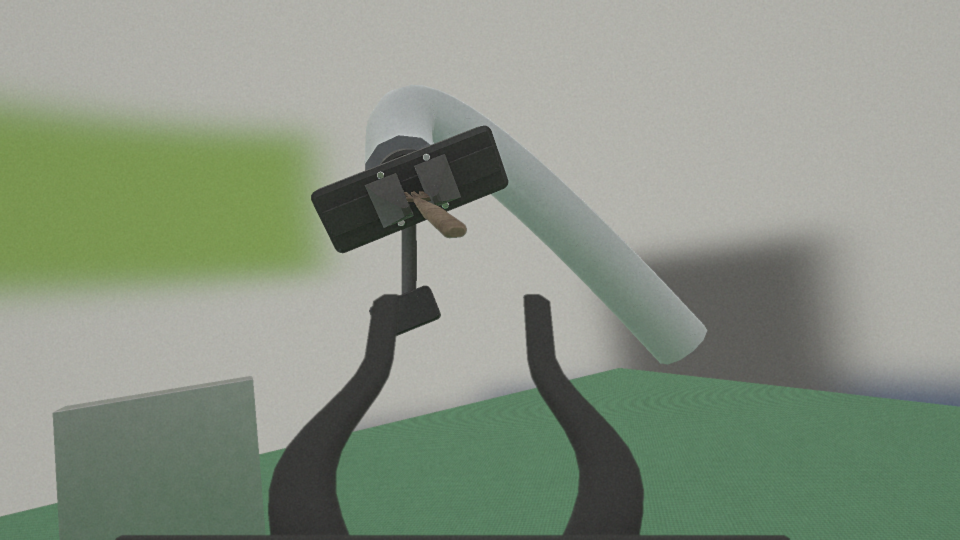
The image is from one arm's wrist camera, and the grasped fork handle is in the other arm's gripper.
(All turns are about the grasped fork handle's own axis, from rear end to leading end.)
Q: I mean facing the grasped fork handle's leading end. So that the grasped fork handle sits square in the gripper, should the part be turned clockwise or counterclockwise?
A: Counterclockwise
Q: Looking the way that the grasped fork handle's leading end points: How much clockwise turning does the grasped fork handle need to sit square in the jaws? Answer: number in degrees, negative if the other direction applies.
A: 19
